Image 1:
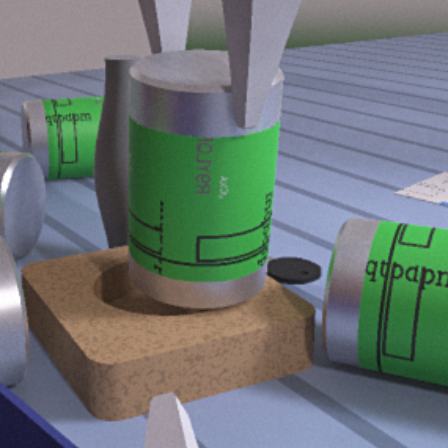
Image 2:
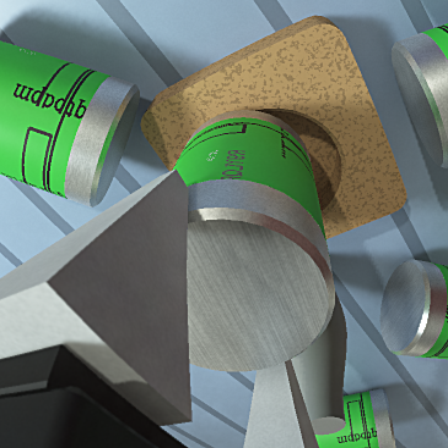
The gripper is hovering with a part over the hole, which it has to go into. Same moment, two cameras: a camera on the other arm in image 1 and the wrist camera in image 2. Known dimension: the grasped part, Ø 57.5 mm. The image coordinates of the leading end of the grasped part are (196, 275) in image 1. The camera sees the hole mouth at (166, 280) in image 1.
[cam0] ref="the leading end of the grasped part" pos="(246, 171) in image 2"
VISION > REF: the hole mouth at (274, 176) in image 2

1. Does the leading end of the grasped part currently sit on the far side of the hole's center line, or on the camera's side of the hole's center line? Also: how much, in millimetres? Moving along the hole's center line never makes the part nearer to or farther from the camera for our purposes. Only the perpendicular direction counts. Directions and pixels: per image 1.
Camera's side, 5.4 mm
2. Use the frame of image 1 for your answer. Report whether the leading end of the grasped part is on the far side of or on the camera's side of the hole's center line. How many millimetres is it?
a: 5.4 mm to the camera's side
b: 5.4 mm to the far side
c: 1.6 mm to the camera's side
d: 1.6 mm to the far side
a
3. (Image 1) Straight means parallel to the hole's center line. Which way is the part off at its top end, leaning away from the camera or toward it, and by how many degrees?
Toward the camera, 5.9°
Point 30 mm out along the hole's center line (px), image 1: (166, 214)
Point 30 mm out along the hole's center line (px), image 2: (276, 214)
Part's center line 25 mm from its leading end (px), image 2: (242, 196)
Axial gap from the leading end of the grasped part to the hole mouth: 4.6 mm
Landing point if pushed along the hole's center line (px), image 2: (246, 166)
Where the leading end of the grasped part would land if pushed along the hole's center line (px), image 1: (196, 285)
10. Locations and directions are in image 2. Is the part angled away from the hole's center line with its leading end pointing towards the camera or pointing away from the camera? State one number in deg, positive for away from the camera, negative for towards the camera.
5.9
